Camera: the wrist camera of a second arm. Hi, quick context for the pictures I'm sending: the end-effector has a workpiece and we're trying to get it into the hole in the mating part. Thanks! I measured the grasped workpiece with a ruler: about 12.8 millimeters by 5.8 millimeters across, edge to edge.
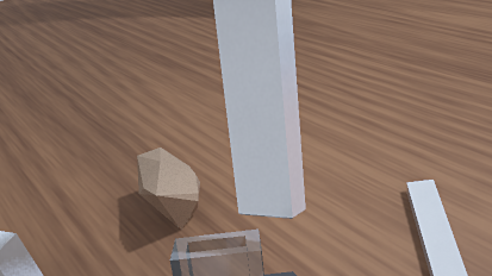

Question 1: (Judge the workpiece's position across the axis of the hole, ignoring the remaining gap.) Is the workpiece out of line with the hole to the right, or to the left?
right
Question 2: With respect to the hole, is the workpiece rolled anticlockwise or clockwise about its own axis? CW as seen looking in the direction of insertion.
Clockwise
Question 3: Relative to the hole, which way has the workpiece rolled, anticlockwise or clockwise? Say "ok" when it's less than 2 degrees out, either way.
Clockwise
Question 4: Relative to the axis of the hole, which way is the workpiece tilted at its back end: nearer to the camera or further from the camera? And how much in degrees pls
Further, 2 degrees
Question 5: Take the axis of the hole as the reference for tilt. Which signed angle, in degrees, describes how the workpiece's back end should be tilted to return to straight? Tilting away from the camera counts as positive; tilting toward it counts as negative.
-2°
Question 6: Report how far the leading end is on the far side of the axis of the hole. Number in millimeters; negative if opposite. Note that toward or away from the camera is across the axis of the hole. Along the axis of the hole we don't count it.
-5.5
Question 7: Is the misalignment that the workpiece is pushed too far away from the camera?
No
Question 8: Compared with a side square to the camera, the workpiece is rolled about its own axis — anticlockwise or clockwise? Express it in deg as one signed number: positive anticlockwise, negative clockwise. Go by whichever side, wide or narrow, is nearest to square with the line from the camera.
-31
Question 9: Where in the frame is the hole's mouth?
(216, 244)
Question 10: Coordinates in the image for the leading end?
(271, 212)
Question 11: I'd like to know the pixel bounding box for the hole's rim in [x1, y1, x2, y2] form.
[185, 235, 246, 253]
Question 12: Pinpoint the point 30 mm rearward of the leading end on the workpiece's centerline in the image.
(257, 60)
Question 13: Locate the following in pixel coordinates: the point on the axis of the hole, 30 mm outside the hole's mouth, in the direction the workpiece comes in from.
(196, 107)
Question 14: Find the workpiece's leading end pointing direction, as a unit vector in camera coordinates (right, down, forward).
[0.12, 0.92, 0.37]
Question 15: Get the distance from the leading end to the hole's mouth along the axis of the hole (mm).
7.7 mm
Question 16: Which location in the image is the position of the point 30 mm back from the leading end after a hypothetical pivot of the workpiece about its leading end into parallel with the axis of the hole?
(257, 60)
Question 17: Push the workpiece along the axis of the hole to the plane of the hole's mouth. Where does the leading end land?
(275, 246)
